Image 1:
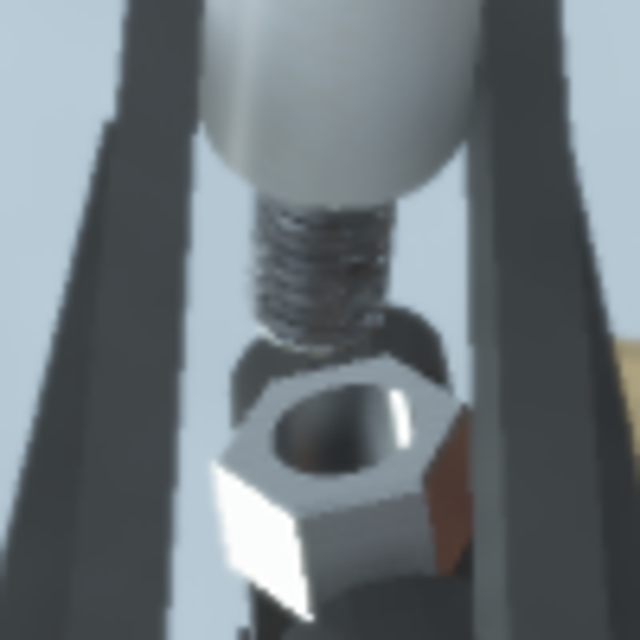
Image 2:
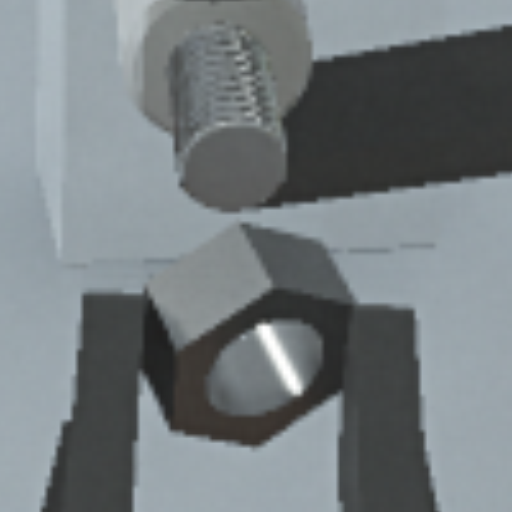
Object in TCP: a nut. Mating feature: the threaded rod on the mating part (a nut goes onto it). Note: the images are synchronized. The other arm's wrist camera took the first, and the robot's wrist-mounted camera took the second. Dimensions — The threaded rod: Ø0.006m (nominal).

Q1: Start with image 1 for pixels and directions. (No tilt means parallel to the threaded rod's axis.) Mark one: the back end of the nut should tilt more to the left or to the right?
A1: left
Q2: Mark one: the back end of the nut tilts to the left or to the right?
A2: right
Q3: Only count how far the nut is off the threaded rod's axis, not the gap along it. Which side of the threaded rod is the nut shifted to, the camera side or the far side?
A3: The far side, 1.4 mm.
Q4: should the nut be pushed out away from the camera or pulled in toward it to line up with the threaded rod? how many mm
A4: pulled in toward the camera, 1.4 mm
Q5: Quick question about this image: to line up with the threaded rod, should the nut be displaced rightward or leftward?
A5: It should be displaced leftward.
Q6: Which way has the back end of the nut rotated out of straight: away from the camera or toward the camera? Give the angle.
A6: Toward the camera, 15°
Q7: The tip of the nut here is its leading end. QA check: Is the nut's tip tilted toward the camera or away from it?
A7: The tip is tilted 15° away from the camera.
